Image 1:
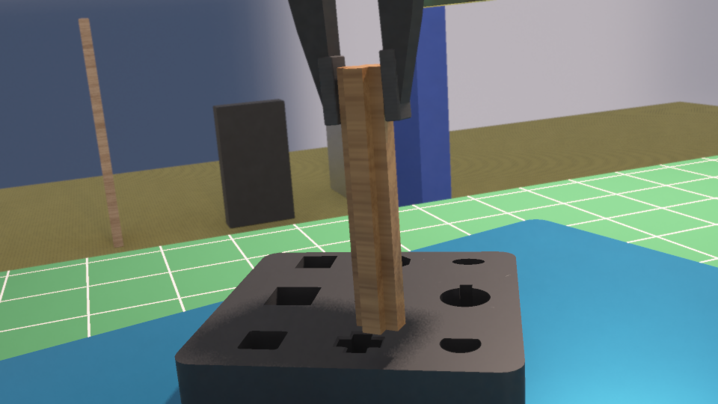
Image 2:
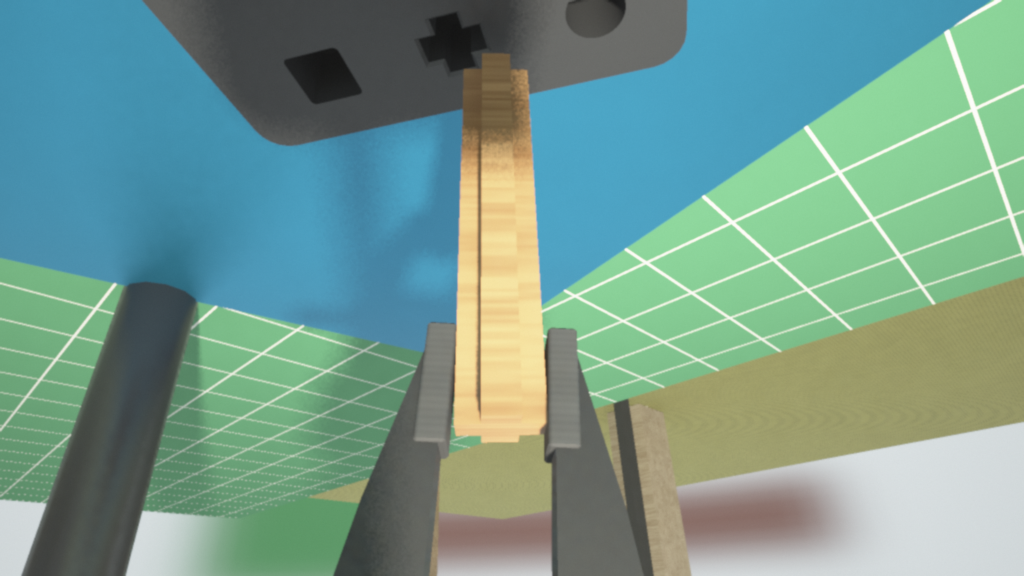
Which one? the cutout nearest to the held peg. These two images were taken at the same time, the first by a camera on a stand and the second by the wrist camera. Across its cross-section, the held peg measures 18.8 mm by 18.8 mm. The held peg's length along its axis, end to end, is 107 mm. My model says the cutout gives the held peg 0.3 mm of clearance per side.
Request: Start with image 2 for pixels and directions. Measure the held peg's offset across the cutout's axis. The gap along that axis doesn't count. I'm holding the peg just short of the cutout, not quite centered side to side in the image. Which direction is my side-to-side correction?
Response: Leftward.
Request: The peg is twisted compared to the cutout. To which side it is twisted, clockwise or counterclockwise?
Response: Clockwise
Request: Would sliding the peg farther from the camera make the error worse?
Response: Yes
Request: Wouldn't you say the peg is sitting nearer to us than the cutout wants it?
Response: No
